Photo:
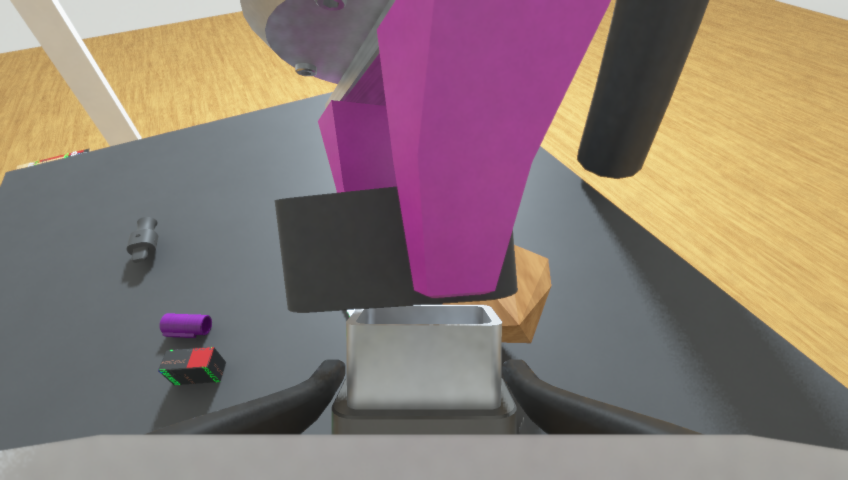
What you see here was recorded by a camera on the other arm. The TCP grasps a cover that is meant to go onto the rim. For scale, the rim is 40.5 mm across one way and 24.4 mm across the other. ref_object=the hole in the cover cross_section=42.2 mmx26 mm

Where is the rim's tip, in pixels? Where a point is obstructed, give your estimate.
(424, 313)
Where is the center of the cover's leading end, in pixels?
(407, 290)
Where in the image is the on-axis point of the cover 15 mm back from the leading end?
(400, 224)
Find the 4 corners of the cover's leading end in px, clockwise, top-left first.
(275, 315), (330, 285), (507, 271), (522, 298)
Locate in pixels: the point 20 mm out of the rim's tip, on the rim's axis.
(424, 243)
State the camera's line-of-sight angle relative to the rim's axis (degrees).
77
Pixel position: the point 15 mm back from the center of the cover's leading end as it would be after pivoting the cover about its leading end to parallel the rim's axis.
(406, 223)
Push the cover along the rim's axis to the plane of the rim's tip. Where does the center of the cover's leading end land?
(407, 337)
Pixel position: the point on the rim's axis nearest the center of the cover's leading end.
(424, 276)
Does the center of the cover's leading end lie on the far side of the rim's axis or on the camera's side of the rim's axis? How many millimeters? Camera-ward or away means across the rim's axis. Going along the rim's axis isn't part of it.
22.8 mm to the camera's side
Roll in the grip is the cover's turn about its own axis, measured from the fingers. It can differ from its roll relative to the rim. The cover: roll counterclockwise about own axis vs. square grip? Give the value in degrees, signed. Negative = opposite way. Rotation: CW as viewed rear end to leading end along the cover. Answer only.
-29
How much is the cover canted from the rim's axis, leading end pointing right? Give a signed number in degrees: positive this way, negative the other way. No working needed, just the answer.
6
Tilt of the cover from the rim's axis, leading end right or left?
Right
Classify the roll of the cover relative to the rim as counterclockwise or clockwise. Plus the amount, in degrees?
7 deg clockwise
